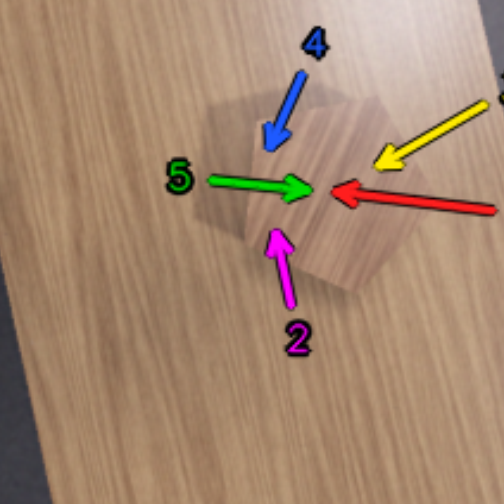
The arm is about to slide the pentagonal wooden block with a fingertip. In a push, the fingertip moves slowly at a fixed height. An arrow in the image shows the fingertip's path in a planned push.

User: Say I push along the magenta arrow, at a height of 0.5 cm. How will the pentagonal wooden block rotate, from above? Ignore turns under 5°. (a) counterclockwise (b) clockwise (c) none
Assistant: b
